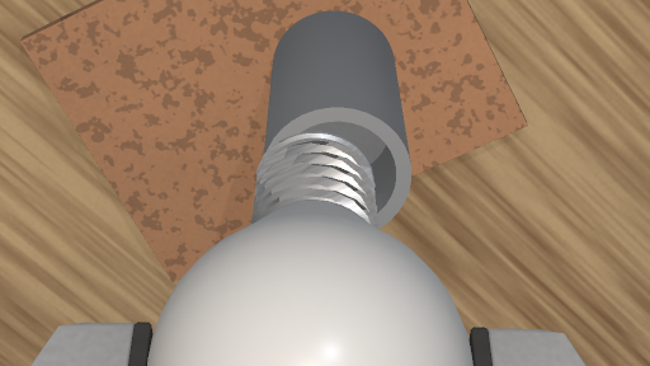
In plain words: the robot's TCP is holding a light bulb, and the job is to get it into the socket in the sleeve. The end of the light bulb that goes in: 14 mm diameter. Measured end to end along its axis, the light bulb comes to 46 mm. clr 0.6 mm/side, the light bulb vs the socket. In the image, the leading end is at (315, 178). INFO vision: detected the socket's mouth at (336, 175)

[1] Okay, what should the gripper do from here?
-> Tilt the light bulb's tail end 7° toward the viewer, pivoting on its leading end. Shift the light bulb 2.6 mm to the right and 6.3 mm away from the viewer. Then guide it straight in.
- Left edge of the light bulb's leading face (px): (257, 178)
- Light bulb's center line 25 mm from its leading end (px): (311, 329)
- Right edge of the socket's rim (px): (396, 174)
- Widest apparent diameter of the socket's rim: 119 px
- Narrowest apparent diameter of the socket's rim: 105 px
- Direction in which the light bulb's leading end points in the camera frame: [0.03, -0.45, 0.89]
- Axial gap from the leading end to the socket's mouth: 12.5 mm
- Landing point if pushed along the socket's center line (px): (315, 131)
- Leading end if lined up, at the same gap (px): (338, 226)
